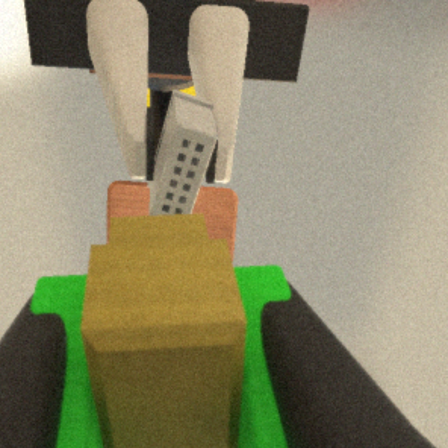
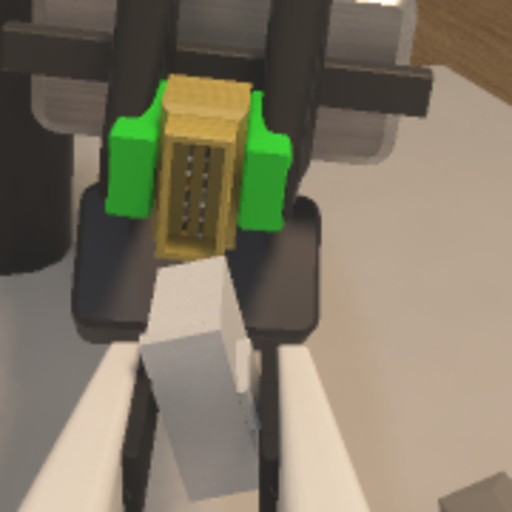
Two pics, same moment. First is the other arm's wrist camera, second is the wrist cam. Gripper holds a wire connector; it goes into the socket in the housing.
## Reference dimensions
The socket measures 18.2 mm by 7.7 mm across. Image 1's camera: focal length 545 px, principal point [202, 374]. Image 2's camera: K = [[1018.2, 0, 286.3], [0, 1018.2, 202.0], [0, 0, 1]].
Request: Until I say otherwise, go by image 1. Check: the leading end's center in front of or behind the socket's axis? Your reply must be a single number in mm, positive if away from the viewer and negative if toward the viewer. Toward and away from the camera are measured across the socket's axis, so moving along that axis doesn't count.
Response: 2.7
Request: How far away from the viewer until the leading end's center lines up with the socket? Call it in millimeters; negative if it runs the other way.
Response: -2.7
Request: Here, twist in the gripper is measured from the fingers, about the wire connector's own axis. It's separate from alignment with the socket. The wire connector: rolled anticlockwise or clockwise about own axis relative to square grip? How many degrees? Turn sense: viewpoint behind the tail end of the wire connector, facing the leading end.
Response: 14° anticlockwise
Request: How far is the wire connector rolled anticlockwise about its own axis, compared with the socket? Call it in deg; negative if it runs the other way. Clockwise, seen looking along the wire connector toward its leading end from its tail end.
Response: 19
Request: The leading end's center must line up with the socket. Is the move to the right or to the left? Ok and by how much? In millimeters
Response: 4.7 mm left
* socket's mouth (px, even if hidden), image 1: [162, 291]
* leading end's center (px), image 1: [182, 179]
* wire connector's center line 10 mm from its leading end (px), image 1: [180, 157]
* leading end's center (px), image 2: [211, 328]
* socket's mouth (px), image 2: [194, 201]
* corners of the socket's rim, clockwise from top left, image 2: [172, 141], [225, 147], [214, 257], [164, 252]
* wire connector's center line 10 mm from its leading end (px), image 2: [207, 379]
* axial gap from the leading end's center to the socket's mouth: 39.3 mm
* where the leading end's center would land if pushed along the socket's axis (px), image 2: [228, 190]
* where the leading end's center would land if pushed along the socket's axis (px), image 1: [200, 304]
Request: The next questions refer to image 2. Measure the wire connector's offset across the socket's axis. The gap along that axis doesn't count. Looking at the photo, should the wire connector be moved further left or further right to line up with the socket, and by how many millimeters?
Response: Further left, 4.8 mm
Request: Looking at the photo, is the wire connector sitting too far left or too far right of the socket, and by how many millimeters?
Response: Too far right, 4.8 mm
